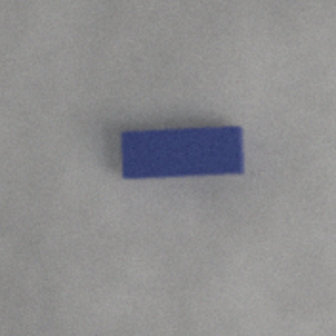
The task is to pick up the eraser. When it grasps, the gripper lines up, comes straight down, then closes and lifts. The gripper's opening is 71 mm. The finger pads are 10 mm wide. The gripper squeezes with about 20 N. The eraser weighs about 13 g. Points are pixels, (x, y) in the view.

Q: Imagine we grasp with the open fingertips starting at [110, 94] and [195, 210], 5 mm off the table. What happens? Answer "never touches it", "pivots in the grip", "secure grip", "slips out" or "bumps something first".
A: secure grip
